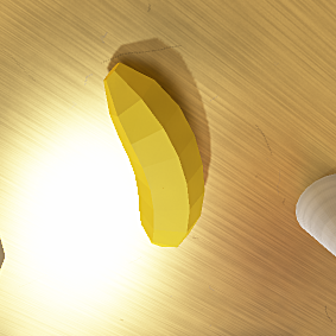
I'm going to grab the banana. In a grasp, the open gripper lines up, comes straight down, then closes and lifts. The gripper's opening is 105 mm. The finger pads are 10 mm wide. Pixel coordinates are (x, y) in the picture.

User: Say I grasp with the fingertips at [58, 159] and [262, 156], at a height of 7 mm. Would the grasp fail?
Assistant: No.
